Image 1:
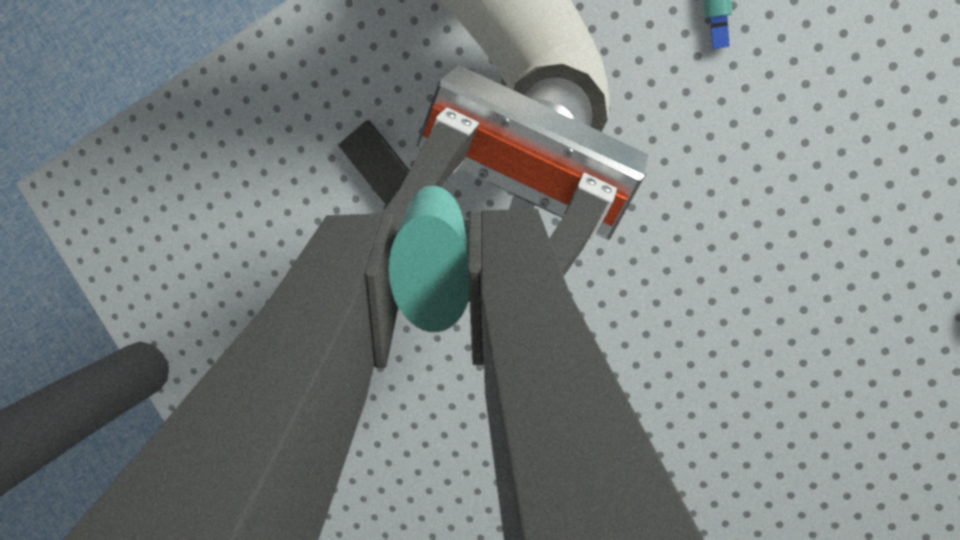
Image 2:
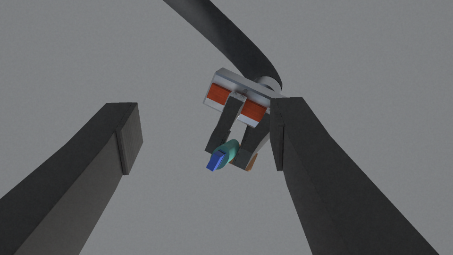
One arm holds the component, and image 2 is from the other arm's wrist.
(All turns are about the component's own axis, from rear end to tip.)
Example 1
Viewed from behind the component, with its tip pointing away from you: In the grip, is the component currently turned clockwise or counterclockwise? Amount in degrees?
4° counterclockwise
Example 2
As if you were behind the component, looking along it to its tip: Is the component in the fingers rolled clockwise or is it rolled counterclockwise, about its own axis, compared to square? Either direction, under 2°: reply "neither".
Counterclockwise
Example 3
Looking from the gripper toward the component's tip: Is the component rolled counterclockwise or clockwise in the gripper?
Counterclockwise
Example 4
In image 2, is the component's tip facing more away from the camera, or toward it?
Toward
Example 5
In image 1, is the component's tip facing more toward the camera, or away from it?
Away
